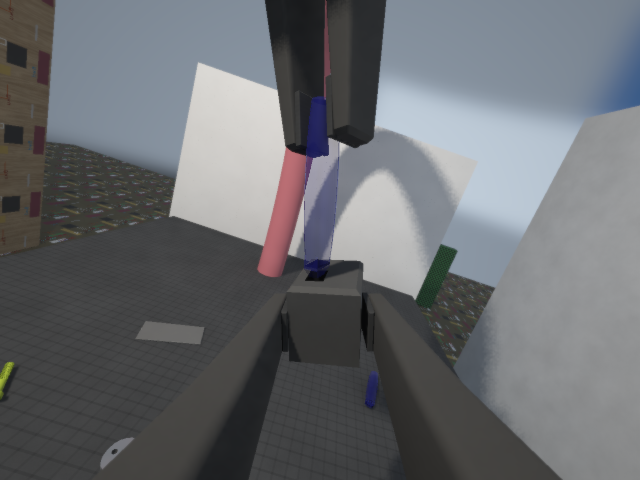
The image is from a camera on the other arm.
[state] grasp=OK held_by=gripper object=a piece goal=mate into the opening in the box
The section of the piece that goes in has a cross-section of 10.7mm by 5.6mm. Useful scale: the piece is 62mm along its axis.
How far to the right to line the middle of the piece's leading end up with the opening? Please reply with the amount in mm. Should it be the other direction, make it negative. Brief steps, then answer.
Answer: Tip at x=316, y=275, opening at x=317, y=275
Gap along the axis ≈ 0.3 mm
Pushed straight in, it lands at x=316, y=276
Its miss has a component of 0.1 px to the left
Scale that way ≈ 2.56 px/mm
Offset = 0.1 / 2.56 = 0.0 mm
So: 0.0
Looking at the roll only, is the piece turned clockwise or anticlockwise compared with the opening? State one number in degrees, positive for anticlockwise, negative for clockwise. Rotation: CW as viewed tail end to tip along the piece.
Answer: -18
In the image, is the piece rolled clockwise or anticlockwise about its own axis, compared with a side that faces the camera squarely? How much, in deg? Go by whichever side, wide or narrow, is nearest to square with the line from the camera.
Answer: Clockwise, 28°
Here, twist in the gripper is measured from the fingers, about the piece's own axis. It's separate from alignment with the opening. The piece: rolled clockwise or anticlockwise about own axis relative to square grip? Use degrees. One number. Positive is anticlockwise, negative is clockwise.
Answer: 13
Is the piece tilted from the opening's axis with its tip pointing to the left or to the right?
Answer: Left
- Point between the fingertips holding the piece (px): x=328, y=147
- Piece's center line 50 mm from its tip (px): x=323, y=139
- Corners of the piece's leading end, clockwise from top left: x=309, y=276, x=317, y=272, x=324, y=273, x=316, y=278
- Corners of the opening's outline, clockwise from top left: x=311, y=269, x=328, y=270, x=323, y=281, x=304, y=280
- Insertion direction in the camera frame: [0.00, 0.98, 0.22]
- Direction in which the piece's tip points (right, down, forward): [-0.06, 0.97, 0.22]
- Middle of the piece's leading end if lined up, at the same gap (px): x=317, y=274
